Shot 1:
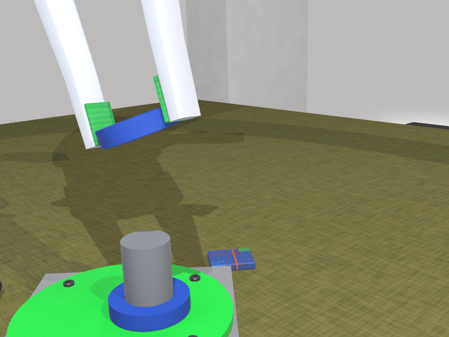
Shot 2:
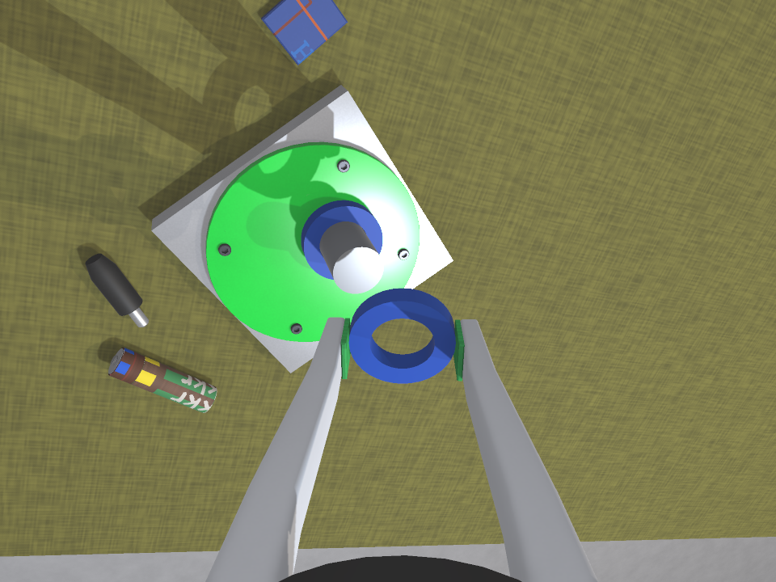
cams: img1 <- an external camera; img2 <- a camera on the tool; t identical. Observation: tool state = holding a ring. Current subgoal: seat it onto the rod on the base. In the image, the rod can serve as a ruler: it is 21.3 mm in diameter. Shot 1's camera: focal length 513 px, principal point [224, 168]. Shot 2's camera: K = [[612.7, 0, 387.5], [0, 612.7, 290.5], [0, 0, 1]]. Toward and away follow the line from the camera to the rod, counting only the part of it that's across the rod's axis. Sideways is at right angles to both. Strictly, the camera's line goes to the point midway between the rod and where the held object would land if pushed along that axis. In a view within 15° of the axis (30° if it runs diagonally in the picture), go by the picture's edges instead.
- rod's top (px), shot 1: [145, 239]
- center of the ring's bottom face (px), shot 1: [144, 133]
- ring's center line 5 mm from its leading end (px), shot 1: [139, 121]
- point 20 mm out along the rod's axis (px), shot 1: [142, 194]
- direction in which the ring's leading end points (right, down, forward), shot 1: [0.34, 0.93, 0.17]
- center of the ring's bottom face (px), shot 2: [402, 330]
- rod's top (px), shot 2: [358, 270]
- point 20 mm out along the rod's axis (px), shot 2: [371, 294]
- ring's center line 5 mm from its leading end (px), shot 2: [402, 339]
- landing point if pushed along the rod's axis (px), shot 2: [367, 270]
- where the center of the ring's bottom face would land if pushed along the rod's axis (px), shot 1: [151, 240]
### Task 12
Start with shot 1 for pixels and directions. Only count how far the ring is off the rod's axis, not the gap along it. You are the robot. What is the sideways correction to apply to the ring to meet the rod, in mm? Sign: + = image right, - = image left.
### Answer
-2.7 mm
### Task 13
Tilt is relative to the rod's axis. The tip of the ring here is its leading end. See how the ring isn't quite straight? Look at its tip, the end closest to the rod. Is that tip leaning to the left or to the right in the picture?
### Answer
Right
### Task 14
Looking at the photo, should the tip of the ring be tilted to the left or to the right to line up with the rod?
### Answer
To the left.
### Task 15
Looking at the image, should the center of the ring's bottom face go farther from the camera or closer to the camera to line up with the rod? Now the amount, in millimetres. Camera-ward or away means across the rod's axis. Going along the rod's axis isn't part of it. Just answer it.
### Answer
farther, 2.3 mm
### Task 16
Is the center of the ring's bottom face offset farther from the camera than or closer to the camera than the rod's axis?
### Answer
closer
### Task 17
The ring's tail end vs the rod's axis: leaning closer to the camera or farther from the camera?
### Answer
farther
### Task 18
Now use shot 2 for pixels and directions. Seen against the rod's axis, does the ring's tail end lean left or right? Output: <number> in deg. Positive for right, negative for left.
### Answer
-18
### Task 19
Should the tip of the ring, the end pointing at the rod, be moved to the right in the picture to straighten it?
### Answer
No
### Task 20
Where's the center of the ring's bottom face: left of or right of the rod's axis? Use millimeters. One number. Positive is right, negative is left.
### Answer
3.2
